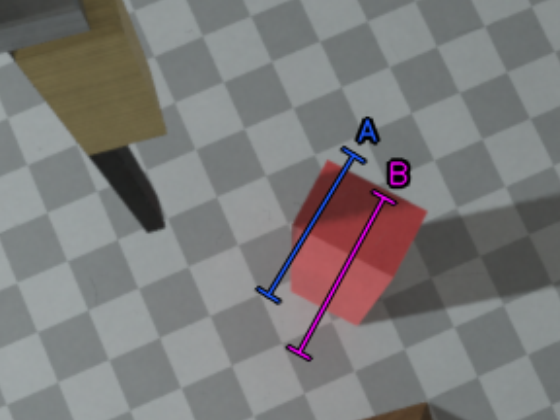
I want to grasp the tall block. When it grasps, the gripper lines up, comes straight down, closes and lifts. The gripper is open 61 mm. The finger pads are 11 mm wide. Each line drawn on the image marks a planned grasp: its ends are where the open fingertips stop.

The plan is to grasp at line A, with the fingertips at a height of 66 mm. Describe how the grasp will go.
It's held firmly, and lifts cleanly.
